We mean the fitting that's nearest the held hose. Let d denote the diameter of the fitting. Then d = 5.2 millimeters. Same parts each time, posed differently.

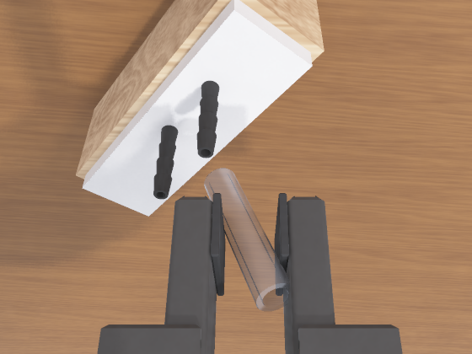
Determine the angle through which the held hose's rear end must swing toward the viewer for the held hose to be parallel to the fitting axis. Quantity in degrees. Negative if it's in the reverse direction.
-13
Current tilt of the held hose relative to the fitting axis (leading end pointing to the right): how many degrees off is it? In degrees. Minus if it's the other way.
-18
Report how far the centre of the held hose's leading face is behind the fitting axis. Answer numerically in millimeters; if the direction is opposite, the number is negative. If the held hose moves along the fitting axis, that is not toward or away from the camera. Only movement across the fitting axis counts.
5.4
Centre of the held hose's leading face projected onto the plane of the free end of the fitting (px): (220, 168)

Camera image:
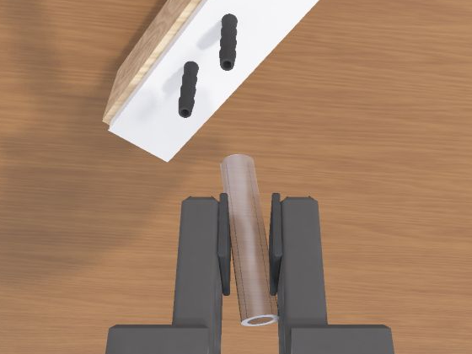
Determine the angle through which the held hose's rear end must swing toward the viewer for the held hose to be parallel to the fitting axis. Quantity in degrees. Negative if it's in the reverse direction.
15
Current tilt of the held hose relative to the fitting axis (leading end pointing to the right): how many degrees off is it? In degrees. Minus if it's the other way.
-9
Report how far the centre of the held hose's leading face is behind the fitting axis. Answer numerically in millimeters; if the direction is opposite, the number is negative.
6.0
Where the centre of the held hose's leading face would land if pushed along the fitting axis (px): (238, 83)
